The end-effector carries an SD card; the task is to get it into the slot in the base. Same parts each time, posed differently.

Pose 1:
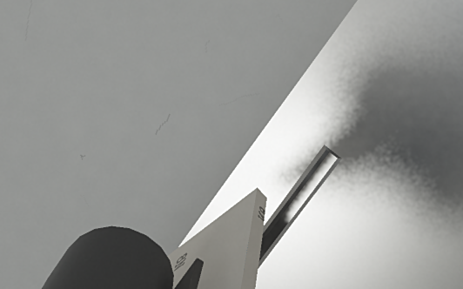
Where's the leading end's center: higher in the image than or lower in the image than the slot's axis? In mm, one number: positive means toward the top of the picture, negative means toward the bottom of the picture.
3.2
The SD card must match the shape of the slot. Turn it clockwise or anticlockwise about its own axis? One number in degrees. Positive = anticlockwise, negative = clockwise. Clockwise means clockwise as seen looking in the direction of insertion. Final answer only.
16
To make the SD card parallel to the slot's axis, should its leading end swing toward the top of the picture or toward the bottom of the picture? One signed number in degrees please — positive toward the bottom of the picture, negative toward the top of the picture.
12
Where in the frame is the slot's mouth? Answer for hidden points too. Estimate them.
(290, 208)
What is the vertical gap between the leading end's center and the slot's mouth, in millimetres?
28.6 mm

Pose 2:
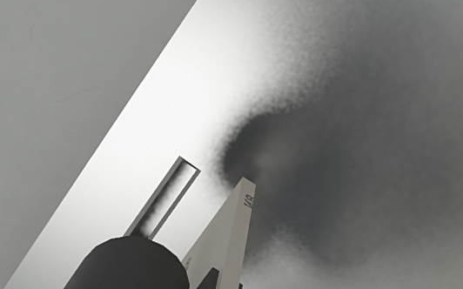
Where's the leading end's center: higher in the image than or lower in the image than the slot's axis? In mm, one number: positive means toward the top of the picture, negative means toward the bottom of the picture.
-0.2
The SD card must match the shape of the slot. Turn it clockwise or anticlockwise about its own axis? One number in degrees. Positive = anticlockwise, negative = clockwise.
0
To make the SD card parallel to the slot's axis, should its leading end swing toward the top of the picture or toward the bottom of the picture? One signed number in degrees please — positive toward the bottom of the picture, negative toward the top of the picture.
6
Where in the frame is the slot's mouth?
(142, 230)
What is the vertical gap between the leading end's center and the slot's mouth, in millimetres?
3.0 mm

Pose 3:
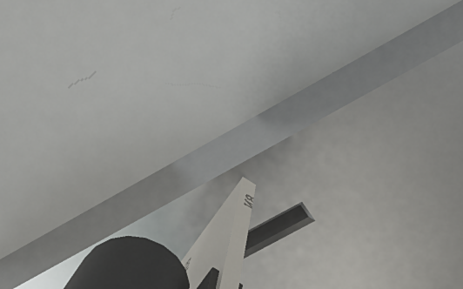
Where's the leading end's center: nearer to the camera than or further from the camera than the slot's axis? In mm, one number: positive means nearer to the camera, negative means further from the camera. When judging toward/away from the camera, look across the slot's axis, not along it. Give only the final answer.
5.1
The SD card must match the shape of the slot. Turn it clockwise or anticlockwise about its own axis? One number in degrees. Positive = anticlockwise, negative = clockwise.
-24
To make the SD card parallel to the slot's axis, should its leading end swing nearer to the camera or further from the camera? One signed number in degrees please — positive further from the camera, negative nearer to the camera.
-3
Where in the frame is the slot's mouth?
(235, 250)
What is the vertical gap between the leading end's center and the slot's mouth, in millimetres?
7.1 mm

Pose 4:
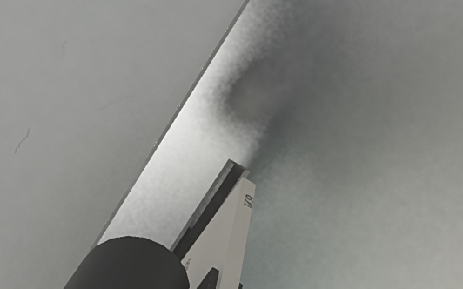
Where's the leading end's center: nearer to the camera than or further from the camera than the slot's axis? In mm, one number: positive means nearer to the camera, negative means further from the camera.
5.2
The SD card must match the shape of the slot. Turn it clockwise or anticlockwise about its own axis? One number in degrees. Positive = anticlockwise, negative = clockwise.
2
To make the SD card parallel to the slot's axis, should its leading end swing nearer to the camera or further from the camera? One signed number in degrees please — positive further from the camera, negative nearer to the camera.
0
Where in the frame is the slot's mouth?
(197, 228)
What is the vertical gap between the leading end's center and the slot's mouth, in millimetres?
12.4 mm

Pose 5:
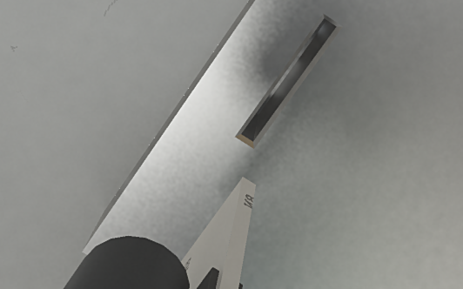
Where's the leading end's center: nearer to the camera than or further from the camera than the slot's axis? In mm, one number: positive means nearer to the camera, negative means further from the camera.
-17.7
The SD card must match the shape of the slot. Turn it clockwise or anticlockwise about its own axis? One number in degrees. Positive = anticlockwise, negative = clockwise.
0
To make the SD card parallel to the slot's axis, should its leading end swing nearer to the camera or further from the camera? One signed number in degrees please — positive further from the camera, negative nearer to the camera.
0
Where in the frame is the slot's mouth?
(287, 82)
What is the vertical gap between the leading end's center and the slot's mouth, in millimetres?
22.8 mm

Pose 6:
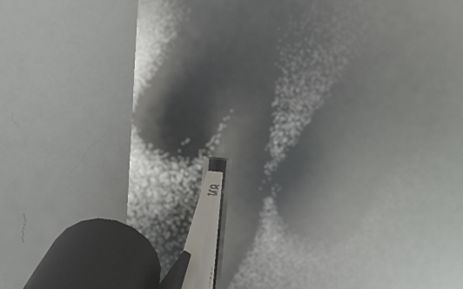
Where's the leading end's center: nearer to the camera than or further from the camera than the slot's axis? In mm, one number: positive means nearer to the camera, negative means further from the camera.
0.0
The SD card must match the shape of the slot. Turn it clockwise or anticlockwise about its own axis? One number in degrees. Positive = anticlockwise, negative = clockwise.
0
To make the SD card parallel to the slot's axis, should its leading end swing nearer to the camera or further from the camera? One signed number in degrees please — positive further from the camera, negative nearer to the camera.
0
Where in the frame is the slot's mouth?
(210, 240)
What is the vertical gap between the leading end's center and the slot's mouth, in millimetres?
2.4 mm

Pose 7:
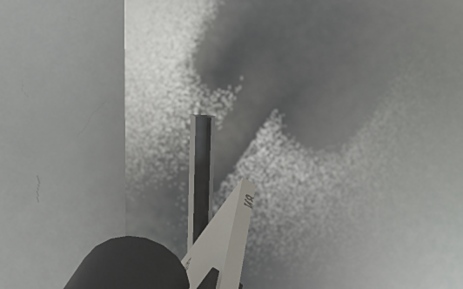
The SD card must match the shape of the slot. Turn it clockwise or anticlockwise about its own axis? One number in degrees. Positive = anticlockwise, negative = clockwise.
31
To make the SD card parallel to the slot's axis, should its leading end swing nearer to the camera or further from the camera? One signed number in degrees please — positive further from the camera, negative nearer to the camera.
-1
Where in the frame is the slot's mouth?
(200, 189)
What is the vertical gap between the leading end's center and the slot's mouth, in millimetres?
15.2 mm

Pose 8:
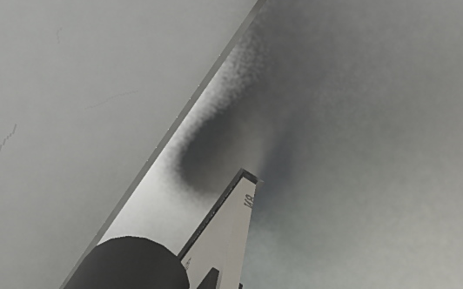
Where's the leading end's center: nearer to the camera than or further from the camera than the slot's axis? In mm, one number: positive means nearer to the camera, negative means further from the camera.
0.0
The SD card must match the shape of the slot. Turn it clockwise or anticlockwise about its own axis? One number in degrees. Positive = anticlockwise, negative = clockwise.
0
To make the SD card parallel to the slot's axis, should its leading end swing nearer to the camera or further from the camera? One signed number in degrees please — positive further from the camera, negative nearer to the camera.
0
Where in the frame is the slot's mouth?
(202, 244)
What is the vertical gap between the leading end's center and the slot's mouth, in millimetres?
0.2 mm
